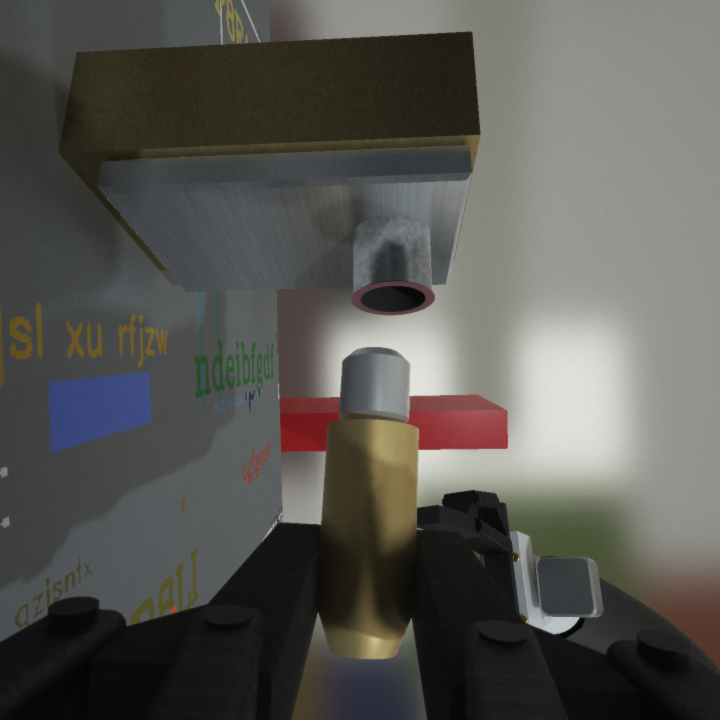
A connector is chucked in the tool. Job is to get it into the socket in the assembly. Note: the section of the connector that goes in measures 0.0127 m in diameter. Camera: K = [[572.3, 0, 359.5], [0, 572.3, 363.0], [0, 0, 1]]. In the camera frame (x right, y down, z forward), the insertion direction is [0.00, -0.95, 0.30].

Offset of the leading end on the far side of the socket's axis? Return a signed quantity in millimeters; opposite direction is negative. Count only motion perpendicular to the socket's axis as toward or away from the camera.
-7
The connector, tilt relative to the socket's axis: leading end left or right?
right
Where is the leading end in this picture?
[376, 354]
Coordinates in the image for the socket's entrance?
[393, 299]
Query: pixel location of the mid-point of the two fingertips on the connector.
[366, 568]
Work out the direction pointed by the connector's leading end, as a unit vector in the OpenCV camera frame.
[0.05, -0.95, 0.29]
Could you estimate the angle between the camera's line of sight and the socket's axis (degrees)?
66
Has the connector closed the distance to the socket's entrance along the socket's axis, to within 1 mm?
no
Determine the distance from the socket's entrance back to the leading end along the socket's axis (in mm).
14
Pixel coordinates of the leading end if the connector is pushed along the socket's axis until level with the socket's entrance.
[375, 284]
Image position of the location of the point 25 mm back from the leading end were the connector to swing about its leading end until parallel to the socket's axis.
[378, 491]
